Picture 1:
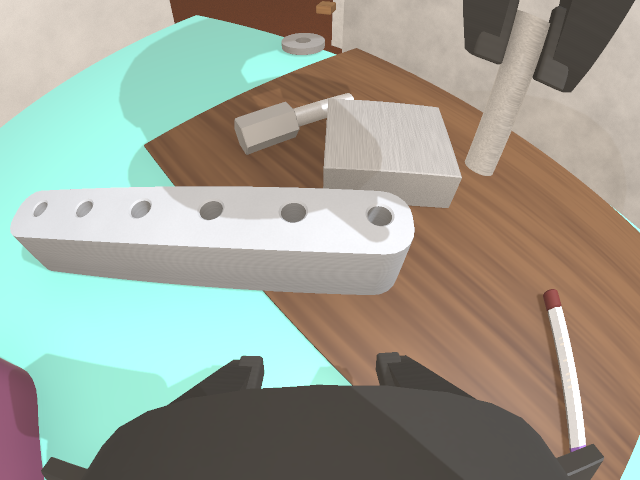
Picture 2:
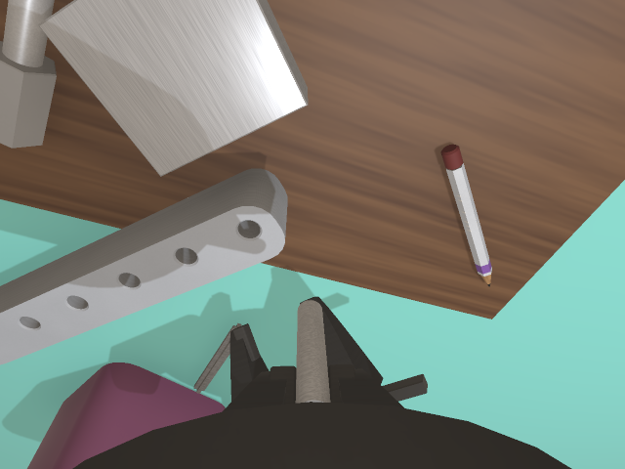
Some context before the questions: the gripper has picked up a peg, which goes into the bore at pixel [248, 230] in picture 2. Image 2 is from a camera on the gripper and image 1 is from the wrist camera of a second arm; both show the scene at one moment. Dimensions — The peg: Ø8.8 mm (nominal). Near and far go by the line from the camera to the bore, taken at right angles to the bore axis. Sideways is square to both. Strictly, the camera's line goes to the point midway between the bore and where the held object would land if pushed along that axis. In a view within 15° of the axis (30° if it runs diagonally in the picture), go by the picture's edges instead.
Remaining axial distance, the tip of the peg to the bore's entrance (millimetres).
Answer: 43 mm
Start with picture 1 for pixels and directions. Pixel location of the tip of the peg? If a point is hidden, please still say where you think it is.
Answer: (478, 167)
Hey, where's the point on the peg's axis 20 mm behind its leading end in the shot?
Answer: (504, 103)
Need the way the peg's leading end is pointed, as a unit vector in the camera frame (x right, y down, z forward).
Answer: [-0.13, 0.73, 0.67]
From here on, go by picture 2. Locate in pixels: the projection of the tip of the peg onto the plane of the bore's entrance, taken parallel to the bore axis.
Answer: (308, 238)
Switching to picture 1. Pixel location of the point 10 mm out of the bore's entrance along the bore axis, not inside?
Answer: (383, 197)
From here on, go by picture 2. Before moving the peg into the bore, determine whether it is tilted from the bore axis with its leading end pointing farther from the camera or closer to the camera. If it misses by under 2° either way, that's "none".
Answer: farther
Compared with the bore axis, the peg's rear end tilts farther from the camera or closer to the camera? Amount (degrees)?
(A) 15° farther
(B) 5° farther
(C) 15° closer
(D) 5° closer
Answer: C
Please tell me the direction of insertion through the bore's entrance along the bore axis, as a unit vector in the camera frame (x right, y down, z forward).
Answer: [-0.02, -0.60, 0.80]
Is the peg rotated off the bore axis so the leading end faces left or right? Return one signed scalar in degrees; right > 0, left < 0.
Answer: 1
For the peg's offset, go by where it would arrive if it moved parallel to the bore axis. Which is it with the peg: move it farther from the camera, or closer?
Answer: Move it closer to the camera, 1 mm.
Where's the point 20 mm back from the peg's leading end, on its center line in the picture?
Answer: (311, 347)
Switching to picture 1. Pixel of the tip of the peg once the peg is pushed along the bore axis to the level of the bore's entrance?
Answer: (438, 249)
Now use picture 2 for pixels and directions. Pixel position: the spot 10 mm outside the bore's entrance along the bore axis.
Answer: (246, 244)
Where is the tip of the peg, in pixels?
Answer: (309, 310)
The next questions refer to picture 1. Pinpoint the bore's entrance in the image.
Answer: (380, 214)
